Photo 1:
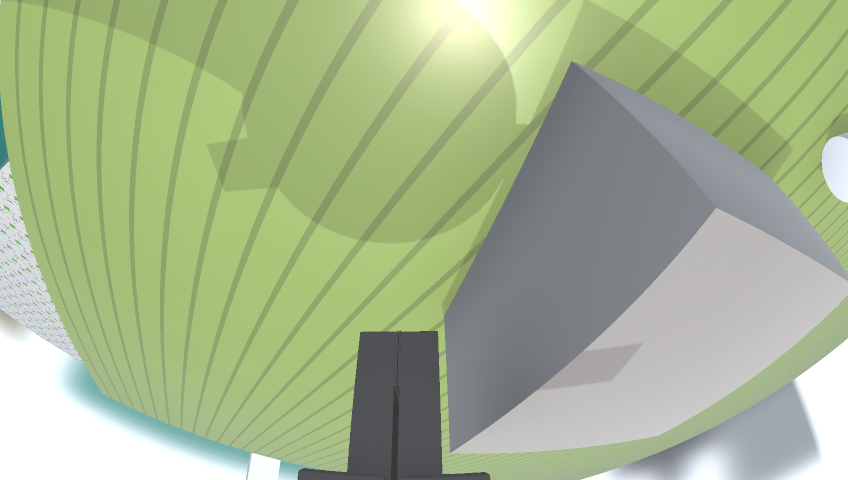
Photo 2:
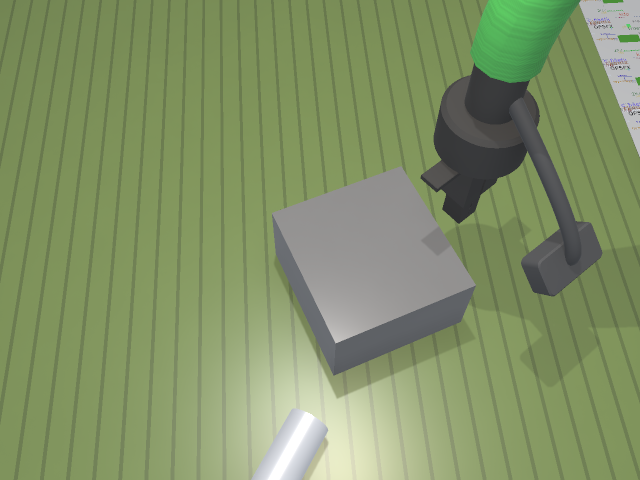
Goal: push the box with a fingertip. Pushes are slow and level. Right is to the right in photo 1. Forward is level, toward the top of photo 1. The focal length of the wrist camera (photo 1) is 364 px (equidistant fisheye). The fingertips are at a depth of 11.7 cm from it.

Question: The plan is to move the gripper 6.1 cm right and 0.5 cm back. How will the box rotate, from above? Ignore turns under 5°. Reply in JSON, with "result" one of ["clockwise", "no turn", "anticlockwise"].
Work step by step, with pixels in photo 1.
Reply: The push goes from (401, 349) to (571, 348).
In photo 1, it goes mostly right.
The center of mass is at (645, 310). Projected to the push's height, it's at (660, 348).
The push's line passes through the center of mass.
Pushing right, through the center of mass, slides it with almost no turn.
Answer: {"result": "no turn"}
